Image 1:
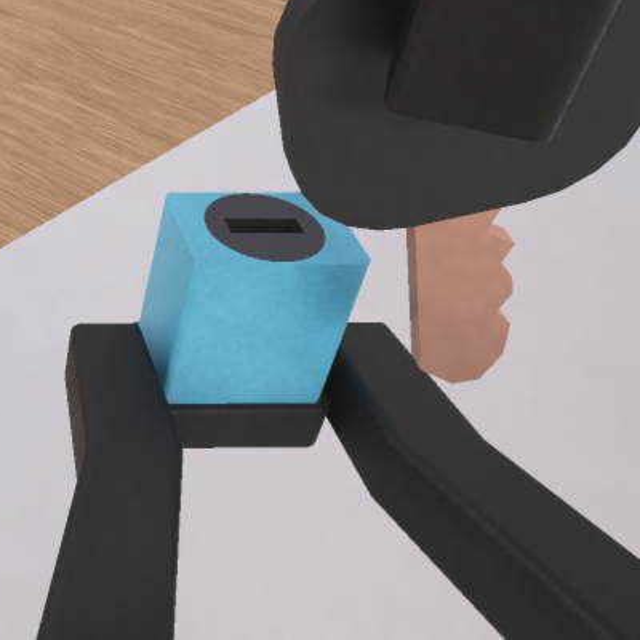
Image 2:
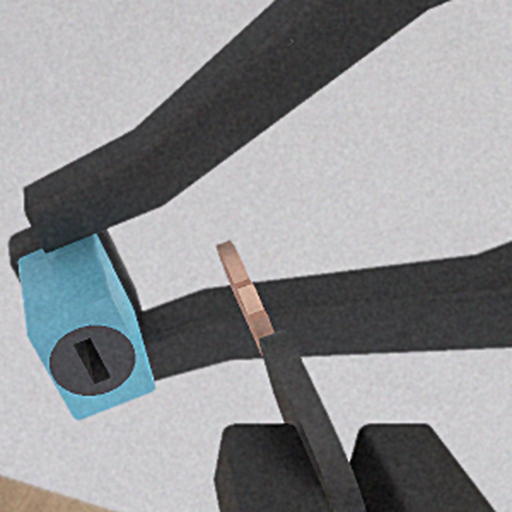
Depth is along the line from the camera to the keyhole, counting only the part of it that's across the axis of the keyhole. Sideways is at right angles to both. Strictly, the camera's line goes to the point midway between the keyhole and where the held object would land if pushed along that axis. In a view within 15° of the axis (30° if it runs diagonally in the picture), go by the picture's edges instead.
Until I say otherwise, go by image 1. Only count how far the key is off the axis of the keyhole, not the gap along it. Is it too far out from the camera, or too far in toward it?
Too far in toward the camera, 16.2 mm.

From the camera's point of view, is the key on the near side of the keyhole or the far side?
The near side.

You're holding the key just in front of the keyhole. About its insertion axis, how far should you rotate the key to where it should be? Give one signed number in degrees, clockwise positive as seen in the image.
-3°

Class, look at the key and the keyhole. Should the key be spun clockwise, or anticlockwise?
anticlockwise

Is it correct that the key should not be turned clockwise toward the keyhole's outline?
Yes

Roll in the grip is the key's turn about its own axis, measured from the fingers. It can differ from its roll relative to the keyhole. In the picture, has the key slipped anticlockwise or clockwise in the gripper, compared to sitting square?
anticlockwise

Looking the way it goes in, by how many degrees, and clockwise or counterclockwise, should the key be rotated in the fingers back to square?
It should be rotated 22° clockwise back to square.

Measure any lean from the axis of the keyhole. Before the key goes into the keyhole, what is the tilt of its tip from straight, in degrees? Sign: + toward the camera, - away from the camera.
-11°

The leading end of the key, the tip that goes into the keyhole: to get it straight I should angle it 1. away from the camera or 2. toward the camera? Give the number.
2

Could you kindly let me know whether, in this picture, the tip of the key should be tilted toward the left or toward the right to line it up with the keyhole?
The tip should be tilted toward the left.

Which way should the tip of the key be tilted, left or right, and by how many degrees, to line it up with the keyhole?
Left, 16 degrees

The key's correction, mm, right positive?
-23.7 mm
